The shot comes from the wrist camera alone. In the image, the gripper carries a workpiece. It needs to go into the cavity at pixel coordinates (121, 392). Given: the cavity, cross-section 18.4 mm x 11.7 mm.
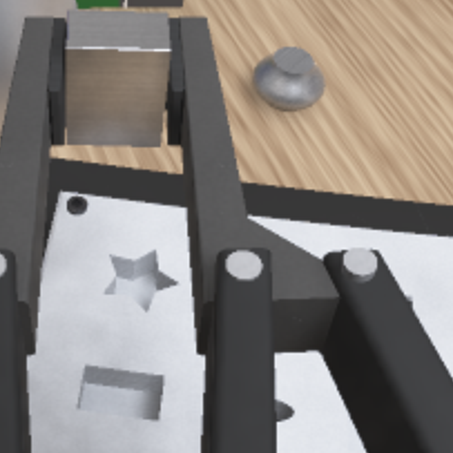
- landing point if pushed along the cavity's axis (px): x=103, y=315
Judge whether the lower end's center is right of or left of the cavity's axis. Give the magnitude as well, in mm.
5 mm left
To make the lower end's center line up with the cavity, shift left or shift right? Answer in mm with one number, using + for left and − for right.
-5
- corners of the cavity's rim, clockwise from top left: x=84, y=364, x=164, y=375, x=158, y=421, x=76, y=409
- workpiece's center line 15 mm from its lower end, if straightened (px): x=116, y=64
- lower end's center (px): x=113, y=126
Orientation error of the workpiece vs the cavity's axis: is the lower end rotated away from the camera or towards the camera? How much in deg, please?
1 degree towards
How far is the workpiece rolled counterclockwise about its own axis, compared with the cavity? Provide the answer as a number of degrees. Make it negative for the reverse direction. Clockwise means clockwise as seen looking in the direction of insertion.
8
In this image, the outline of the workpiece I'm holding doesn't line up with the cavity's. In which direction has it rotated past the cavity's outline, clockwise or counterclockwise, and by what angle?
Counterclockwise, 8°.
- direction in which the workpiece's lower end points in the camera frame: [-0.04, 0.76, 0.65]
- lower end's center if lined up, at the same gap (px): x=138, y=216
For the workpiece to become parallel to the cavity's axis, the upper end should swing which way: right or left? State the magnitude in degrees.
0 degrees
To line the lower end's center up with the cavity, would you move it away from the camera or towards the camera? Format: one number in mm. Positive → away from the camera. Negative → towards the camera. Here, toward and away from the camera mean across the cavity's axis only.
-20
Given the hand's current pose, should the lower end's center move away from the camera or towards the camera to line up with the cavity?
towards
